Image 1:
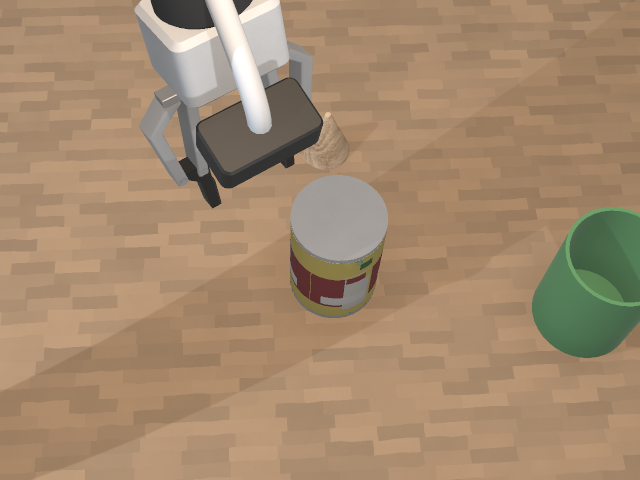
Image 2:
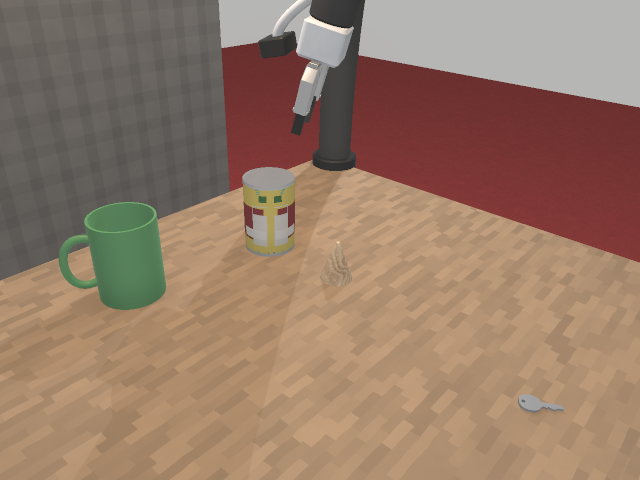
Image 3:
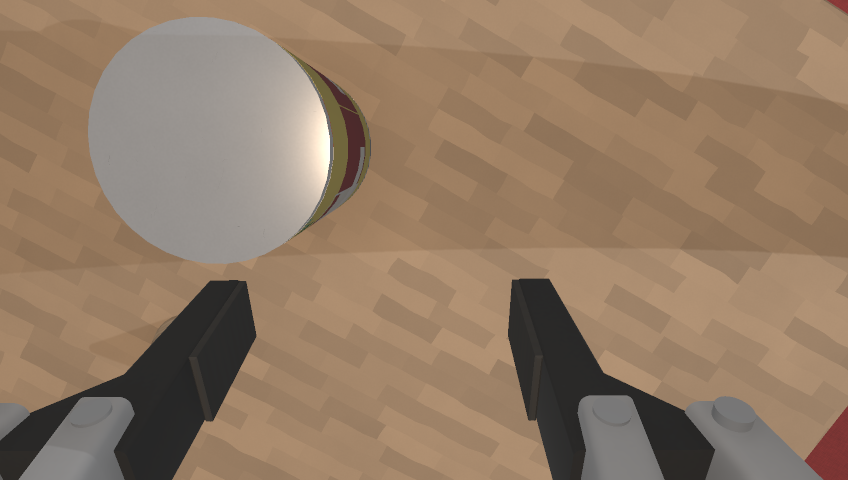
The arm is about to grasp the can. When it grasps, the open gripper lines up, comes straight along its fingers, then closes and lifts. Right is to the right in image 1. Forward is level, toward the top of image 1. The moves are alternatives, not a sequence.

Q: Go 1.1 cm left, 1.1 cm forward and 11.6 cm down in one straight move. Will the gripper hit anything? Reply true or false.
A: false

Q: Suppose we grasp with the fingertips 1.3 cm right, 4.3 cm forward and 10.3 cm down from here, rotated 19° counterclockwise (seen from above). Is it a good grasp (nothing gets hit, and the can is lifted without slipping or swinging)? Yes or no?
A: No

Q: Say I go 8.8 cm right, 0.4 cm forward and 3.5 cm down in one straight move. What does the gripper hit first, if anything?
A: Nothing

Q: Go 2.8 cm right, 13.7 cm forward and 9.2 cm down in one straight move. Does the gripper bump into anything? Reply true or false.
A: false
